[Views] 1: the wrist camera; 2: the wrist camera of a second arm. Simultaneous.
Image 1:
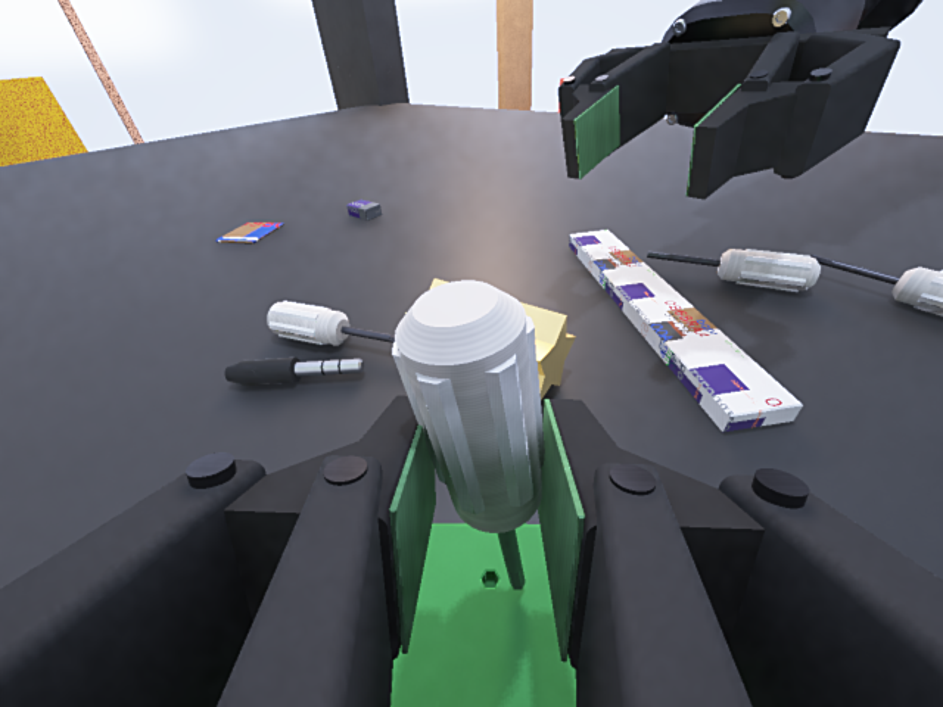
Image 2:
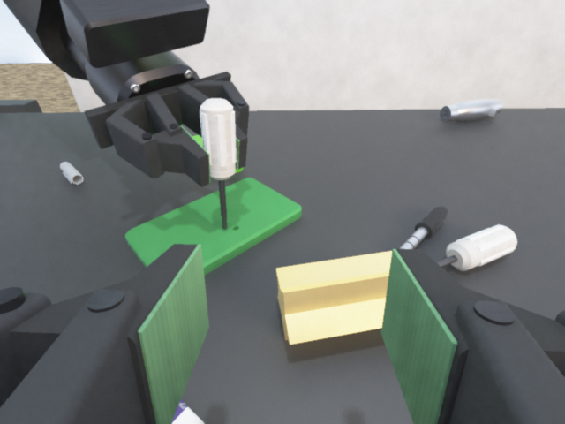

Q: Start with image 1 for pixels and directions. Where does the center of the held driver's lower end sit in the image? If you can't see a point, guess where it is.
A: [517, 583]
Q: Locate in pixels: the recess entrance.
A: [490, 578]
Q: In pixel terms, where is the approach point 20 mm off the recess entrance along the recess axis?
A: [486, 540]
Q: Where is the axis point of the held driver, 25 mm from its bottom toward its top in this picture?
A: [506, 531]
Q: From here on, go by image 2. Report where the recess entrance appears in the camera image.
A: [235, 227]
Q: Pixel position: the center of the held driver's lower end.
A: [224, 228]
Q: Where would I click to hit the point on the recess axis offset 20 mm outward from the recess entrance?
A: [231, 202]
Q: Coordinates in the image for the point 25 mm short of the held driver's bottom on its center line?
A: [222, 194]
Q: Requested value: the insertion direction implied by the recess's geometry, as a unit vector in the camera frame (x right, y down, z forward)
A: [0.03, 0.81, 0.59]
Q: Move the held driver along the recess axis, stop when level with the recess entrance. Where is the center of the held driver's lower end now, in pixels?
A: [225, 231]
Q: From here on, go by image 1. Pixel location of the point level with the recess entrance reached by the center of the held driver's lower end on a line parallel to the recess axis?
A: [517, 587]
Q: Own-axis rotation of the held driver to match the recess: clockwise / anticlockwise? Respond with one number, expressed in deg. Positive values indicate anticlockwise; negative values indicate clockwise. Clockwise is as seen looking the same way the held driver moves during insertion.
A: 0
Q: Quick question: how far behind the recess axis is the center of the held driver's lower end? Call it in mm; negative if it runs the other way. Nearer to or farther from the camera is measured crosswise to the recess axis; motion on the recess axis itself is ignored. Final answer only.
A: -2
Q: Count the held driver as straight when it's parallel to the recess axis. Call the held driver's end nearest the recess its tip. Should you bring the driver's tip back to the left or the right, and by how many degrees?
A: The left, 5°
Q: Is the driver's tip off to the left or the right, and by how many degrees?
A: The right, 5°
